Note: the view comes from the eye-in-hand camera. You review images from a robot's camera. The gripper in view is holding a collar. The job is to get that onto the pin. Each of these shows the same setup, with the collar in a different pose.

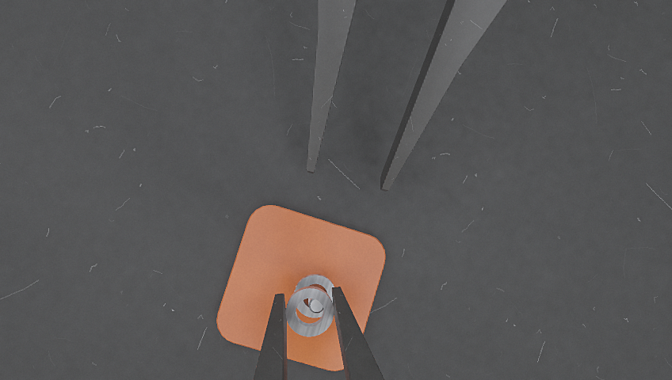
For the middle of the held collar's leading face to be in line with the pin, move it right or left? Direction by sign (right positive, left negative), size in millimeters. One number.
2.6
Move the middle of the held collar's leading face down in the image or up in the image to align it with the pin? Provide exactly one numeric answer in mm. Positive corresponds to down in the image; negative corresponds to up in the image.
-1.3
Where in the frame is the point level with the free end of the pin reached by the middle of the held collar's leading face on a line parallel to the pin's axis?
[309, 309]

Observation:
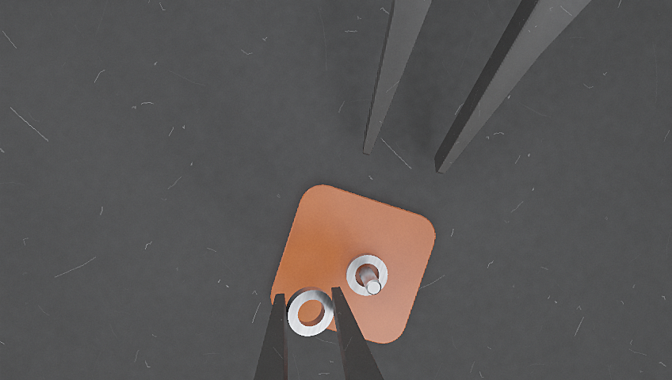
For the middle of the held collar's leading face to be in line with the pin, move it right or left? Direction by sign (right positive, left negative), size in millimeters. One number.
26.3
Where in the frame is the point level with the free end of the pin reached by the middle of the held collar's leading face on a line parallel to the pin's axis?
[308, 306]

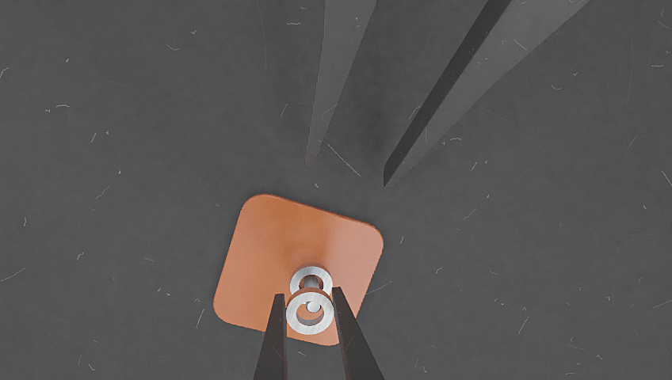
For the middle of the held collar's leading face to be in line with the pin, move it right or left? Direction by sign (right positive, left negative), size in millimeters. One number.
1.6
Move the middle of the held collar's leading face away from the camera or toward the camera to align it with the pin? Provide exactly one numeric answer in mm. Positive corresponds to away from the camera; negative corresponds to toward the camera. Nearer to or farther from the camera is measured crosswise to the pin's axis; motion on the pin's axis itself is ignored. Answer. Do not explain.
0.0
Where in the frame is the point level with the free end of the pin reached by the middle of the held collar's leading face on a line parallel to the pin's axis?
[309, 307]

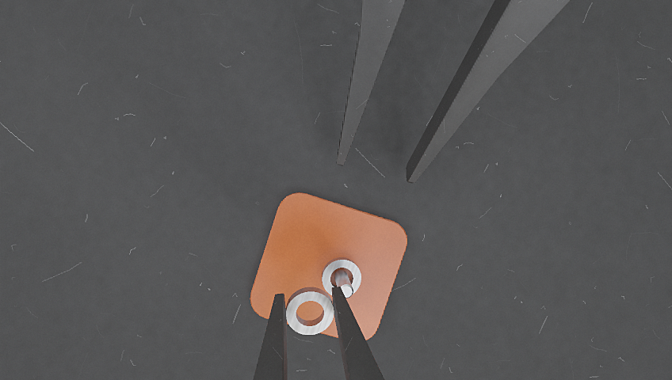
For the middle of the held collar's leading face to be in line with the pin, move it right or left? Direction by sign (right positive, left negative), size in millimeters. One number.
15.5
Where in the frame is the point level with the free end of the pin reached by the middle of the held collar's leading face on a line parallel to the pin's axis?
[308, 296]

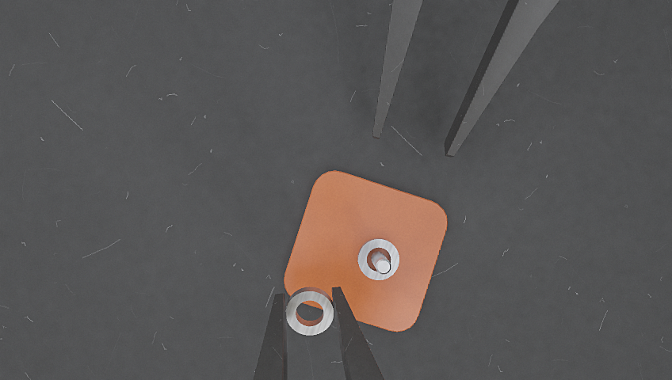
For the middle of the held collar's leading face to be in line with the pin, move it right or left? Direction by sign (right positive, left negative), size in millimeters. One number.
28.5
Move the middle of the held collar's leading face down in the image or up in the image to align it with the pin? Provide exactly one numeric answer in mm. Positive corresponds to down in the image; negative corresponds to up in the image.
-14.7
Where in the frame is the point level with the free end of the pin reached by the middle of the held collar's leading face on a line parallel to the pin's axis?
[310, 304]

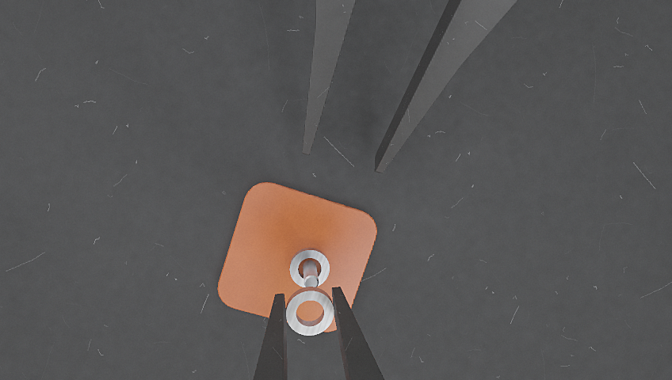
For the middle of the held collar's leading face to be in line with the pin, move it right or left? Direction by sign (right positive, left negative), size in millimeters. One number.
1.8
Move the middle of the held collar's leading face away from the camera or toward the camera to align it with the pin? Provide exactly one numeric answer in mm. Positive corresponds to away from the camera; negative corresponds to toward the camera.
-5.0
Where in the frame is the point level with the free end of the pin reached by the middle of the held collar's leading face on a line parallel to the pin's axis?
[308, 294]

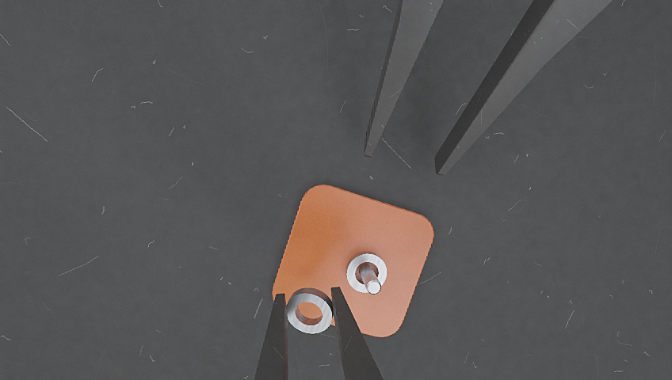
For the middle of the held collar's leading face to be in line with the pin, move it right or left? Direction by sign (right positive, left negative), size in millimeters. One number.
25.5
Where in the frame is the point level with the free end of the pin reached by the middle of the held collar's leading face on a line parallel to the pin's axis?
[310, 300]

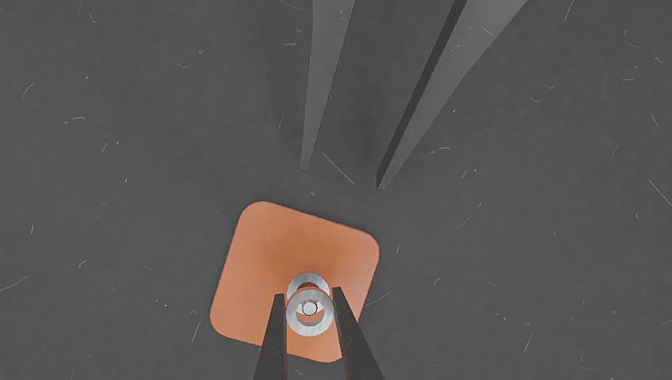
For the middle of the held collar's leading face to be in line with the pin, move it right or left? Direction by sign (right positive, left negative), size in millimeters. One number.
0.0
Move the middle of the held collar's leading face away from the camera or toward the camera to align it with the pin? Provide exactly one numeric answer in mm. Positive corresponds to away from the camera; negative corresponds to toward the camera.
0.0
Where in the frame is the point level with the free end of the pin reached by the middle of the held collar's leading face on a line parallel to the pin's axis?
[309, 308]
